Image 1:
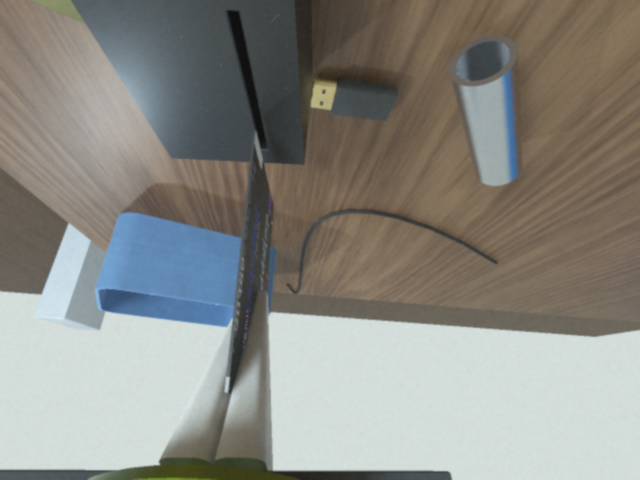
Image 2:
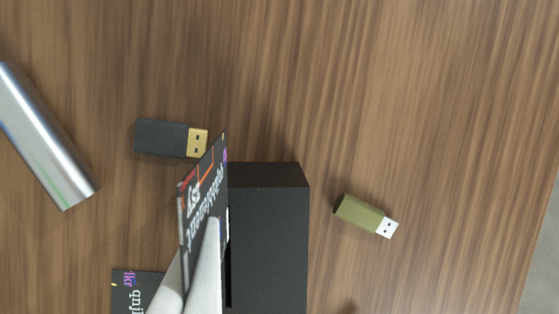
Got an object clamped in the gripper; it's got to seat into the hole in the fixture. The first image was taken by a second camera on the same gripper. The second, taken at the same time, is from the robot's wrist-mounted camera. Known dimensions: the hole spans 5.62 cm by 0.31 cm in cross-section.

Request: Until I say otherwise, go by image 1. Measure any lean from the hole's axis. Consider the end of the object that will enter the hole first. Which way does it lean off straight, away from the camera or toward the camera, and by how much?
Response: Away from the camera, 2°
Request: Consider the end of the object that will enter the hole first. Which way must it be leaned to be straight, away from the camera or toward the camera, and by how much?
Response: Toward the camera, 2°
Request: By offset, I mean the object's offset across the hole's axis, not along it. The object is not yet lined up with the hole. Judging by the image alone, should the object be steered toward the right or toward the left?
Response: Toward the left
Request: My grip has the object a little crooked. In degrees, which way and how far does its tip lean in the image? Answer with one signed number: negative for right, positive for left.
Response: 2°
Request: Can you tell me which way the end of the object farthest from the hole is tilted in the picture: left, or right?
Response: Right
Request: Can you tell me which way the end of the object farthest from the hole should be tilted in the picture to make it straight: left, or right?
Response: Left
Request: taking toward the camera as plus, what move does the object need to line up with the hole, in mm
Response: +38.5 mm
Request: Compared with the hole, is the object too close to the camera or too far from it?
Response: Too far
